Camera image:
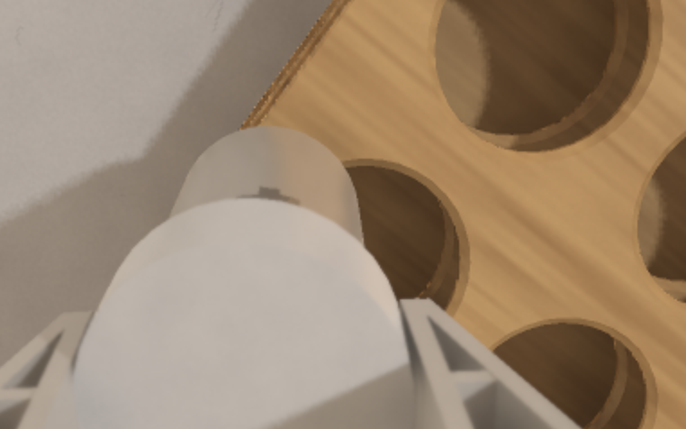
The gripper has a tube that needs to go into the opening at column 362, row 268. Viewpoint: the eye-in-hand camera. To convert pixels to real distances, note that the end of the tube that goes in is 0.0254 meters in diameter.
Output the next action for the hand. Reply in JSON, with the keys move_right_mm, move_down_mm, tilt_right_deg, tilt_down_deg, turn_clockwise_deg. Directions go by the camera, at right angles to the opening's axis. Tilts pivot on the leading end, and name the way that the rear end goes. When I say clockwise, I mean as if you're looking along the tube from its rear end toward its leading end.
{"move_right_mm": 13.6, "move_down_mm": 8.0, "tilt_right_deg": 2, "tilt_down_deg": -3, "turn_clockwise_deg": 0}

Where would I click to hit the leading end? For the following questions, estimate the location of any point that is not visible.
(268, 216)

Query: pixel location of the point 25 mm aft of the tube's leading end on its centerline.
(261, 273)

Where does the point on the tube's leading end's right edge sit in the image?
(349, 216)

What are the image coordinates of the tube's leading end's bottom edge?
(269, 292)

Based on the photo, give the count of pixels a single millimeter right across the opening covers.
6.9

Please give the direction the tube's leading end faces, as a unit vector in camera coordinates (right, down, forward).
[0.03, -0.45, 0.89]

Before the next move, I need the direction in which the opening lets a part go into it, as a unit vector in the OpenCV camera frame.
[0.00, -0.41, 0.91]

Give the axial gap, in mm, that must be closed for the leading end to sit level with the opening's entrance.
1.6 mm

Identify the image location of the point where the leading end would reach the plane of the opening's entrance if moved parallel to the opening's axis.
(268, 213)
